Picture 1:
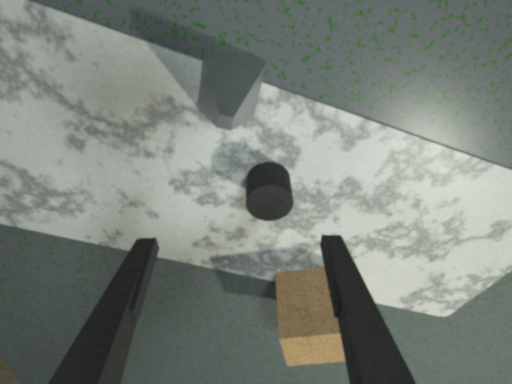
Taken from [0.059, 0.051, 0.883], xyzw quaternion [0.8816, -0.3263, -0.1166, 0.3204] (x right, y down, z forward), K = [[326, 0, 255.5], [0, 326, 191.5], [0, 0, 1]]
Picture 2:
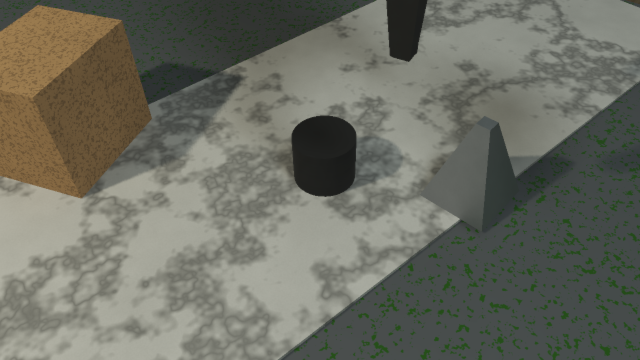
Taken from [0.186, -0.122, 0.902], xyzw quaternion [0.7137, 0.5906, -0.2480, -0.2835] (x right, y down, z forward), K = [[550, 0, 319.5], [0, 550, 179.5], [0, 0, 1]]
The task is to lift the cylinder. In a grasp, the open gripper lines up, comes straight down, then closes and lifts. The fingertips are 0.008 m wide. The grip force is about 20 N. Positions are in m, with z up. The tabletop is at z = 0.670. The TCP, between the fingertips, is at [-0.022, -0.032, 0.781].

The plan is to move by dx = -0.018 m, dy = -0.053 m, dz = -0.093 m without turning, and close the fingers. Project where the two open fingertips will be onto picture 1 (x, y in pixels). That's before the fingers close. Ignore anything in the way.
[223, 197] and [320, 195]

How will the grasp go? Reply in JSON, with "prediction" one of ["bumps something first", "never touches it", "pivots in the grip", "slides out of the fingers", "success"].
{"prediction": "success"}
